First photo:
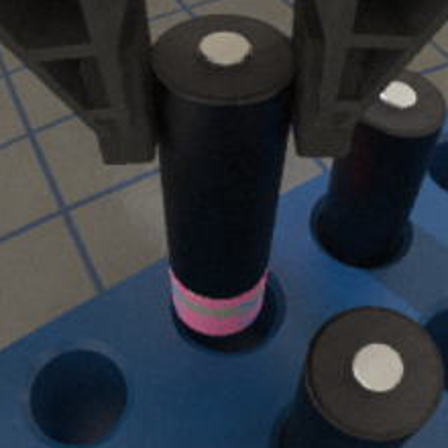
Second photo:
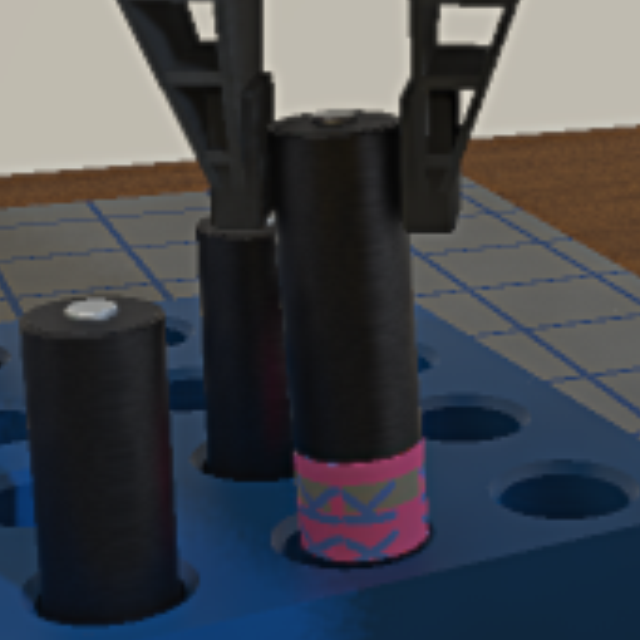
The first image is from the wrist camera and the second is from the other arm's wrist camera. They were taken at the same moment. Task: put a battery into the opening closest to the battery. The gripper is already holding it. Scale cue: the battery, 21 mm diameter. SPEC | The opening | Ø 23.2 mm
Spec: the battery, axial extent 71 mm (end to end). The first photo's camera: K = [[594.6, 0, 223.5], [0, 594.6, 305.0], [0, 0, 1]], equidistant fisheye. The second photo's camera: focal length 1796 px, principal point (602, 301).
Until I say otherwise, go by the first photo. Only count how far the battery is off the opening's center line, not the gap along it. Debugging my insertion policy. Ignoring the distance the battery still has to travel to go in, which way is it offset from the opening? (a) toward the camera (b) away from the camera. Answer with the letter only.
b
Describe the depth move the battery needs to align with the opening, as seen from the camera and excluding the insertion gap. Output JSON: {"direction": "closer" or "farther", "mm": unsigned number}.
{"direction": "closer", "mm": 2.1}
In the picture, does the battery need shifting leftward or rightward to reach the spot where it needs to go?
It needs shifting rightward.
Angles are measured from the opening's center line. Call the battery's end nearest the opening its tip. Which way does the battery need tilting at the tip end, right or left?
Right
